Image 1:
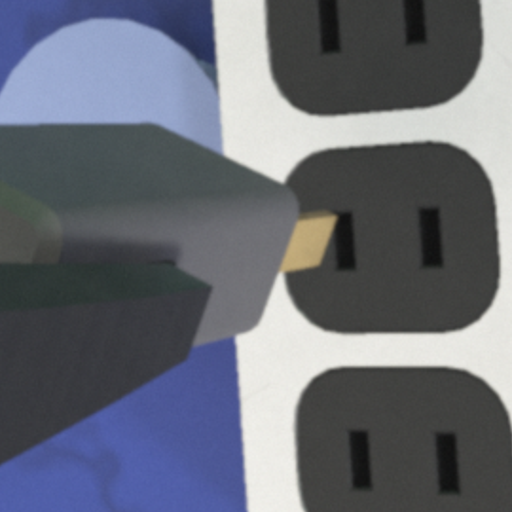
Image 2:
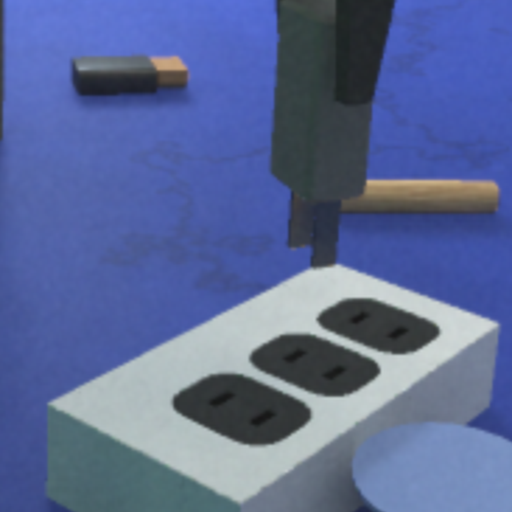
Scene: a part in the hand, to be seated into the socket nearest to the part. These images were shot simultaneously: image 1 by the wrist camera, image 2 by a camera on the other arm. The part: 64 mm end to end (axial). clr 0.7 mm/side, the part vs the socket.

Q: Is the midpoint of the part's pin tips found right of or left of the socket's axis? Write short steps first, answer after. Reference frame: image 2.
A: Tip at (311, 257), socket at (314, 363)
Gap along the axis ≈ 31.5 mm
Pushed straight in, it lands at (302, 369)
Its miss has a component of 11.3 px left
Scale that way ≈ 3.88 px/mm
Offset = 11.3 / 3.88 = 2.9 mm
So: Left
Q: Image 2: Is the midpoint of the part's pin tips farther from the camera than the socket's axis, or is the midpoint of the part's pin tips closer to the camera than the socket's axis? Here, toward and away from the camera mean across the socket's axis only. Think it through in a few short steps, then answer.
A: Image 2: tip at (311, 257), socket at (314, 363)
Image 1: tip at (278, 215), socket at (385, 238)
Let g be the gap along the axis, d the offset away from image 2's camera, and s the offset to the right in image 2
s ≈ -2.9 mm
In image 2 it looks 25.8 mm out along the axis: 0.88 g + 0.48 d = 25.8
In image 1 it looks -4.8 mm across the axis (down is positive): 0.89 d + 0.45 s = -4.8
Solving: g = 31.5 mm, d = -3.9 mm
So: Closer
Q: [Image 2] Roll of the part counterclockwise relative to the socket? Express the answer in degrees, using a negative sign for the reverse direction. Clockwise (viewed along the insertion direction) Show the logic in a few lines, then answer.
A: Across its tip, its midline runs from (299, 258) to (322, 255)
Matched to the socket, that would run from (303, 260) to (318, 253)
So it's rolled about 26° clockwise
So: -26
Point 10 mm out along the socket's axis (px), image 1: (354, 244)
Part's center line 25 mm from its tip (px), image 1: (170, 229)
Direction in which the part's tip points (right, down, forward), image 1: [0.50, 0.00, 0.86]
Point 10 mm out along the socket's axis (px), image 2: (317, 328)
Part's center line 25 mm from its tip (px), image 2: (318, 162)
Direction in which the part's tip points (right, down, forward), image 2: [-0.05, 0.95, 0.32]
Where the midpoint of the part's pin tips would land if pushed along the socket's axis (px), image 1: (384, 202)
